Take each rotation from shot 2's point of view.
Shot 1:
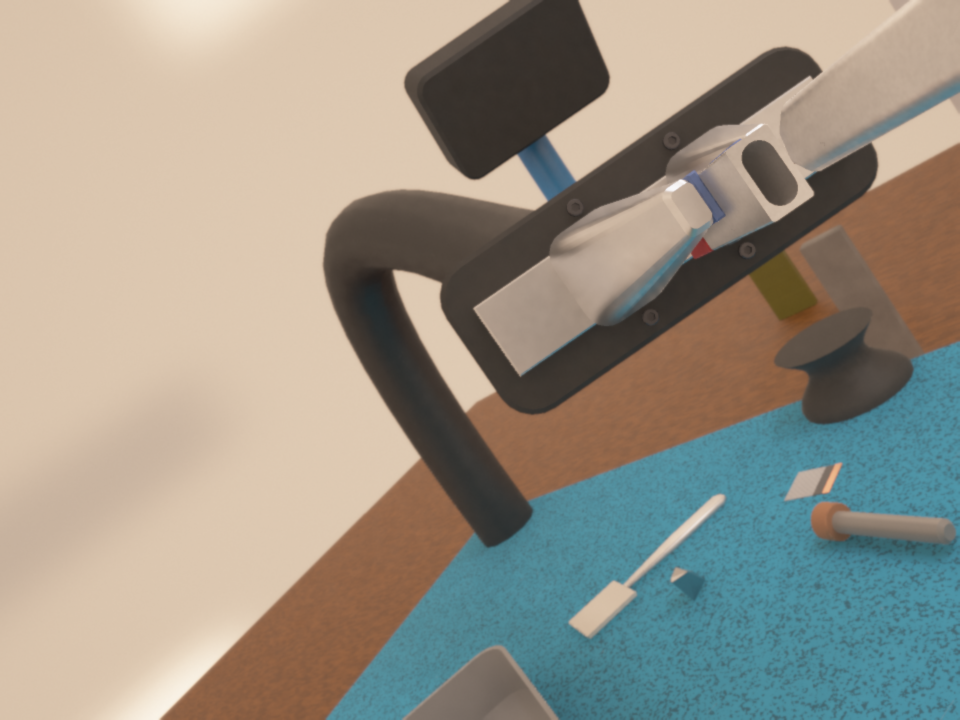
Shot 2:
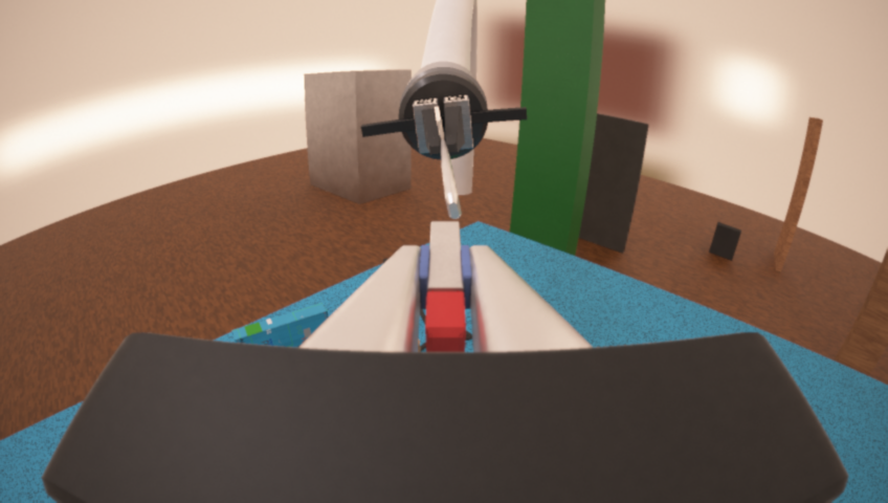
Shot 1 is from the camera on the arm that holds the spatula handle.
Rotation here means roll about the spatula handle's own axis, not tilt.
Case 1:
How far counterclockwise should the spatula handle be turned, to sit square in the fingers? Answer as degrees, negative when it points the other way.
-5
